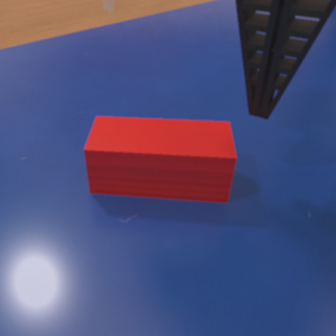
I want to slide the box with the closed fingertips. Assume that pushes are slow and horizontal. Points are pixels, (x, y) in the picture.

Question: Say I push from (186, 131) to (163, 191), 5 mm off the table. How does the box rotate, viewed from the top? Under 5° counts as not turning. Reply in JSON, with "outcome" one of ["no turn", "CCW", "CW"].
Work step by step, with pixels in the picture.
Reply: In the picture, it goes mostly down.
The center of mass is at (159, 157). Projected to the push's height, it's at (158, 170).
The push's line passes right of the center of mass.
Pushing down, right of the center of mass, turns it clockwise.
Answer: {"outcome": "CW"}
